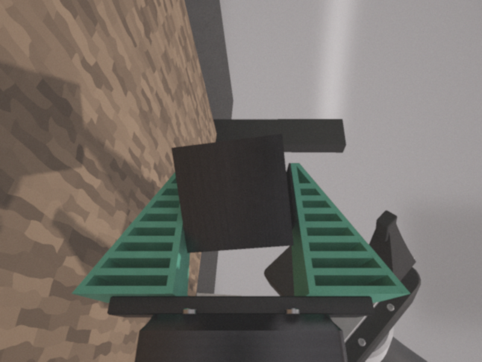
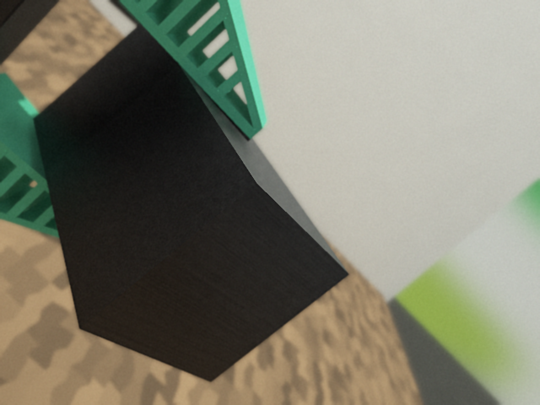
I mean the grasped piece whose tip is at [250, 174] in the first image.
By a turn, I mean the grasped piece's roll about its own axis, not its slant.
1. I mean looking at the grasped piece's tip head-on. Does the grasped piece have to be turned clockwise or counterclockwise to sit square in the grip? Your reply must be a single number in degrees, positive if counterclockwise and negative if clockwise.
7

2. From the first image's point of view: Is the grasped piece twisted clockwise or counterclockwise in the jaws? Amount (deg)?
counterclockwise, 7°

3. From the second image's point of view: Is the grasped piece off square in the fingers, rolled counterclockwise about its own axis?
no
